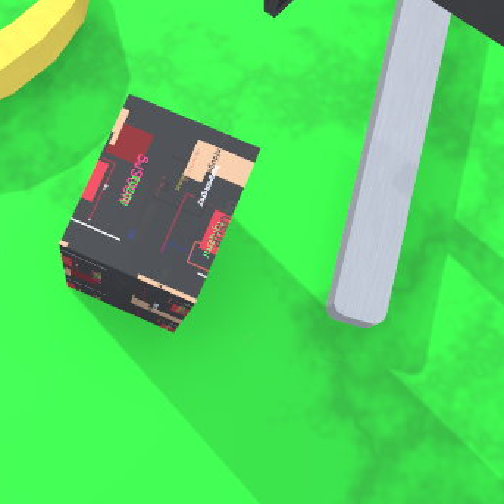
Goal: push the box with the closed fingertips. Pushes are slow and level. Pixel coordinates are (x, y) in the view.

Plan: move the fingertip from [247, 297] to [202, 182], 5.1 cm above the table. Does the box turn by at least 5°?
Yes

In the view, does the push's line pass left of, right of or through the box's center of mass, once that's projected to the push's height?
Right of it

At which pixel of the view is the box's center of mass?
[153, 224]

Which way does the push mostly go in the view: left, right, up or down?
up
